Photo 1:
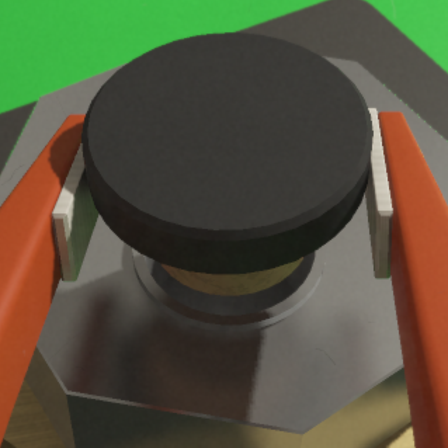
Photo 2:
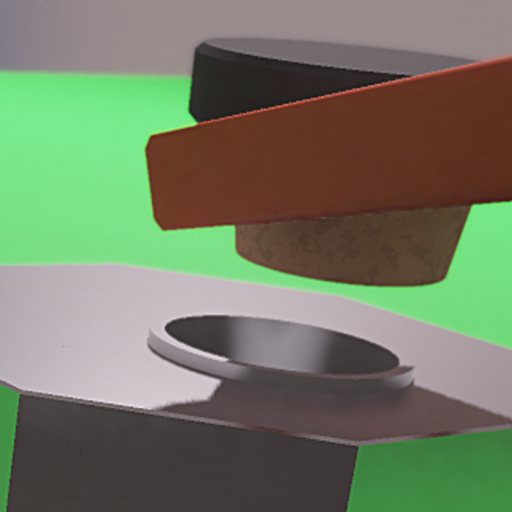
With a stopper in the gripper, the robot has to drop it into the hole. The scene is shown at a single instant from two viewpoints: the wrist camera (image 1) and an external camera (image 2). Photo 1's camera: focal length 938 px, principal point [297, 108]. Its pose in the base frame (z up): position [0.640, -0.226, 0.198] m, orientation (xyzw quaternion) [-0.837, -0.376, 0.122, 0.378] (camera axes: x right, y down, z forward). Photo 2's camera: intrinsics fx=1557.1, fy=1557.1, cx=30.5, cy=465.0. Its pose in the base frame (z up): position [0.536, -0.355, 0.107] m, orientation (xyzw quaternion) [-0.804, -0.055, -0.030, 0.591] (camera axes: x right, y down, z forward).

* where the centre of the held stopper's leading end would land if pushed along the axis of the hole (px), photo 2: [323, 355]
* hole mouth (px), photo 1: [230, 242]
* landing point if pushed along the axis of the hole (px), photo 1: [229, 273]
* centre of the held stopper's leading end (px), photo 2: [339, 261]
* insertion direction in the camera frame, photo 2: [-0.11, 0.95, 0.30]
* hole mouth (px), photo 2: [281, 342]
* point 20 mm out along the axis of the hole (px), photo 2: [306, 189]
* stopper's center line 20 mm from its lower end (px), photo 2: [365, 99]
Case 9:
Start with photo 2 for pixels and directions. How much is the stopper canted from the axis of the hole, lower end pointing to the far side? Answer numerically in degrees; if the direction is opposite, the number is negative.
3
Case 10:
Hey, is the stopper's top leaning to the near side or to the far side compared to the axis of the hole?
near side
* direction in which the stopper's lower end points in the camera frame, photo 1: [-0.03, 0.72, 0.70]
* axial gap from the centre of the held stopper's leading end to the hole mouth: 12.1 mm
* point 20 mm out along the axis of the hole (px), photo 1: [233, 165]
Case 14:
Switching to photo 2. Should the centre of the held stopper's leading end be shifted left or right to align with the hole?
left
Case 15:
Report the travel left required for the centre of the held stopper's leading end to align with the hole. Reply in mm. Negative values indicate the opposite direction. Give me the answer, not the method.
5.6
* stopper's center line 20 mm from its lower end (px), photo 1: [229, 144]
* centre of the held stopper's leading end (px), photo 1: [231, 228]
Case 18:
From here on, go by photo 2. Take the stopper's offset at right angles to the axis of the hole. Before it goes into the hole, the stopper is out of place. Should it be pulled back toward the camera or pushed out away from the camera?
Pushed out
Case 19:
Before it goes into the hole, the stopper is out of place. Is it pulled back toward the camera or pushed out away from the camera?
Pulled back
